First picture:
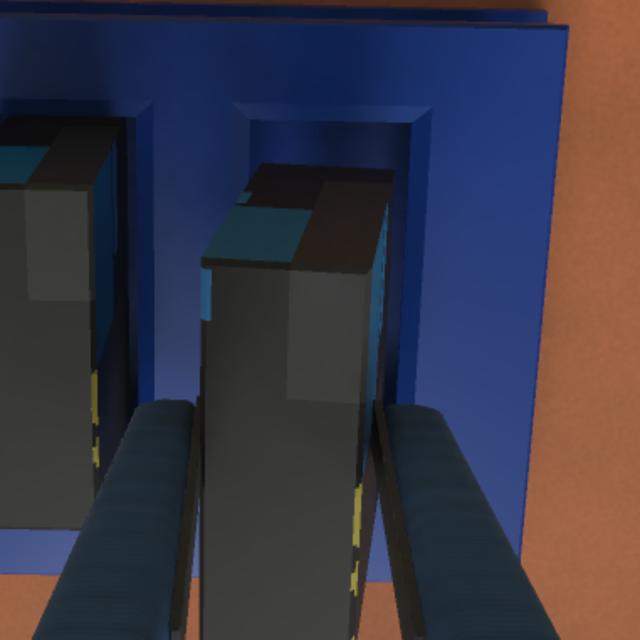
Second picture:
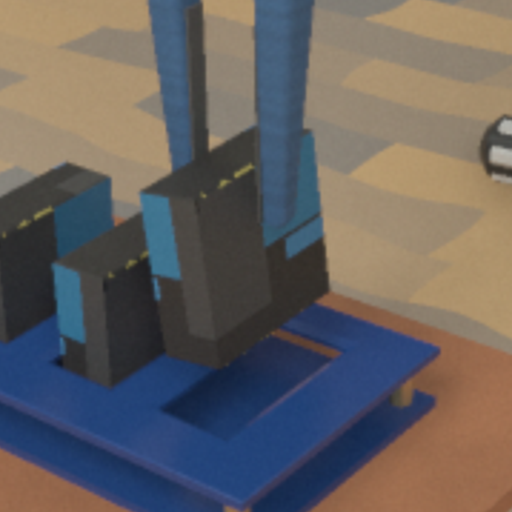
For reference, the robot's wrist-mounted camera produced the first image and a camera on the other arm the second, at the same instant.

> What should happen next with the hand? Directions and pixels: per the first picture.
Swing the grasped block's back end 7.7° right, pivoting on its leading end. Then guide it straight in.
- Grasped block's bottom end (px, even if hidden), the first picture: [322, 334]
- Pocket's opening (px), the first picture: [324, 300]
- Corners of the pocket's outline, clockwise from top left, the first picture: [249, 121], [413, 124], [393, 465], [243, 462]
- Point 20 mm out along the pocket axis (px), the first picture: [332, 362]
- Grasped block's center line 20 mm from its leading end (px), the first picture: [300, 405]
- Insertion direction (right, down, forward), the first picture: [0.01, -0.34, 0.94]
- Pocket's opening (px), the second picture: [253, 373]
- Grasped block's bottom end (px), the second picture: [250, 325]
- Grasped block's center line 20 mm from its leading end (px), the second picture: [237, 233]
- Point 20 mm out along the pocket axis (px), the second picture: [252, 288]
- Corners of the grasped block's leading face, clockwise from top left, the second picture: [170, 357], [278, 283], [327, 293], [219, 370]
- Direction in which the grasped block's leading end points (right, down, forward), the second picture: [0.16, 0.84, 0.51]
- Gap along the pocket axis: 11.3 mm
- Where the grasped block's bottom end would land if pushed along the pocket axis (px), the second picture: [250, 372]
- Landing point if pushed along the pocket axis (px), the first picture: [318, 301]
